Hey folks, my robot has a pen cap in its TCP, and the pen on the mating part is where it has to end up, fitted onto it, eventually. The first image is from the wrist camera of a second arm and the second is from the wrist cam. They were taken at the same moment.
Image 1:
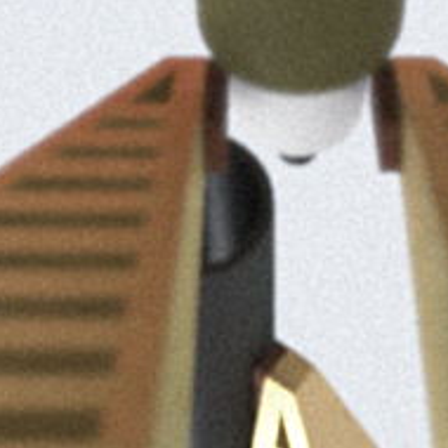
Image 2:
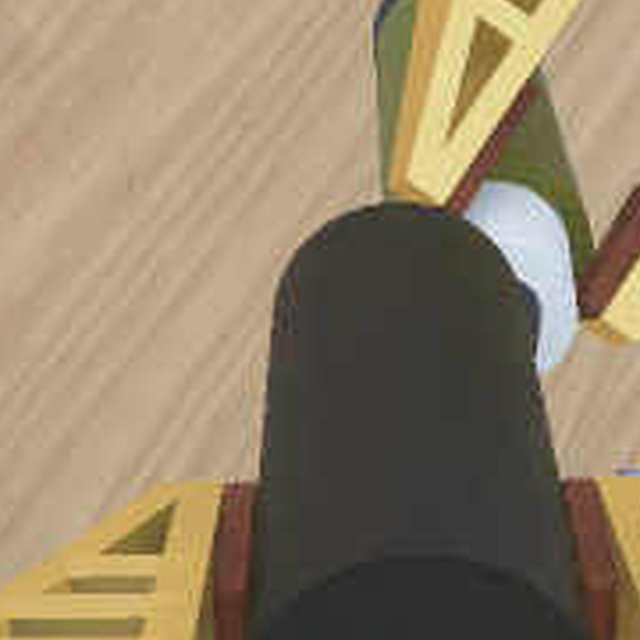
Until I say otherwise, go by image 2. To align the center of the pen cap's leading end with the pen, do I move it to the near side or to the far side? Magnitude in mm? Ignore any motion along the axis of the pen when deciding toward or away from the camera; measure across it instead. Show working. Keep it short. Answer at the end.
Image 2: leading end at (398, 320), pen at (507, 361)
Image 1: leading end at (189, 201), pen at (297, 148)
Let g be the gap along the axis, d the offset away from image 2's camera, and s the offset to the right in image 2
s ≈ -8.2 mm
In image 2 it looks -4.5 mm out along the axis: 0.39 g + 0.92 d + 0.05 s = -4.5
In image 1 it looks 6.1 mm out along the axis: 0.5 g - 0.64 d + 0.58 s = 6.1
Solving: g = 10.4 mm, d = -8.8 mm
Answer: far side, 8.8 mm
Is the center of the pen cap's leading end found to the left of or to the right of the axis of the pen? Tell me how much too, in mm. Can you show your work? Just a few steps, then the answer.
Leading end at (398, 320), pen at (507, 361)
Gap along the axis ≈ 10.5 mm
Pushed straight on, it lands at (395, 272)
Its miss has a component of 100.9 px left
Scale that way ≈ 12.36 px/mm
Offset = 100.9 / 12.36 = 8.2 mm
Answer: left, 8.2 mm
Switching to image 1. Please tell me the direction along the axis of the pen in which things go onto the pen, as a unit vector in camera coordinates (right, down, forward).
[-0.01, -0.60, -0.80]
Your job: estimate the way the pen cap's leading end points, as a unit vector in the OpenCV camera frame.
[-0.01, -0.60, -0.80]
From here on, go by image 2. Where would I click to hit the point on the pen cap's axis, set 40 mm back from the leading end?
(412, 563)
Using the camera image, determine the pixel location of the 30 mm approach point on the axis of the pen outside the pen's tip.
(536, 525)
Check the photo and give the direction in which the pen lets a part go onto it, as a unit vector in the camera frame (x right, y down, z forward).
[0.02, -0.39, 0.92]
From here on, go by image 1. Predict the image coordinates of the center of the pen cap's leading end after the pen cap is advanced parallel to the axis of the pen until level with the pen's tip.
(184, 154)
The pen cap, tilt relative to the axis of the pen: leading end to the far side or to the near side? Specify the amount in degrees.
0 degrees
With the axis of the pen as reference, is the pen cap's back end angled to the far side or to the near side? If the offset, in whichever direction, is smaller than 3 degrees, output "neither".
neither
